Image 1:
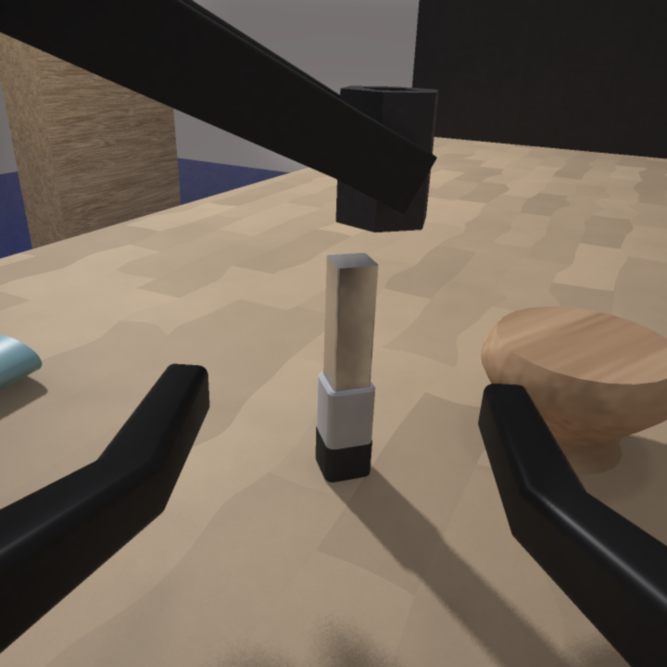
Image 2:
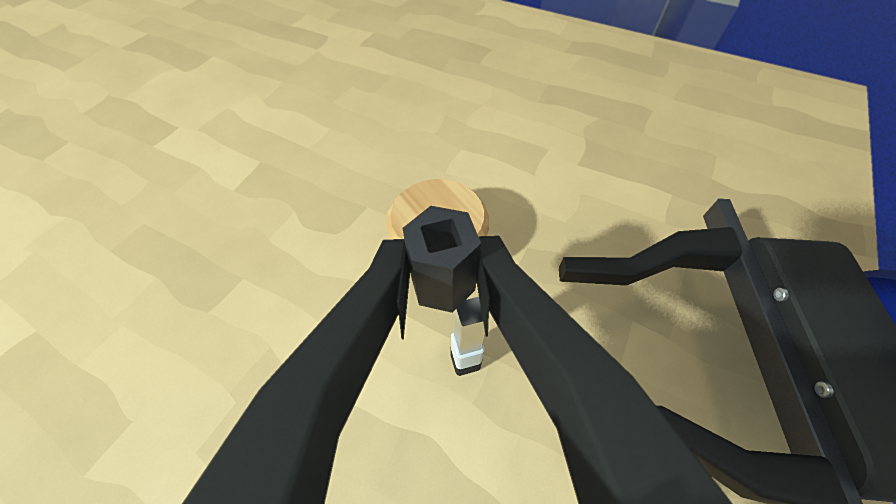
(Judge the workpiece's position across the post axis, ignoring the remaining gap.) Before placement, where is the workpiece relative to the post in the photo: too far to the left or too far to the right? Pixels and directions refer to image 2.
It's too far to the left.
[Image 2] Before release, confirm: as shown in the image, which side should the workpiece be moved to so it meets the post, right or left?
Right
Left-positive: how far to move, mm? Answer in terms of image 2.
-10.2 mm
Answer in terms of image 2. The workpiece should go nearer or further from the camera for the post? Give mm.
Nearer, 6.8 mm.
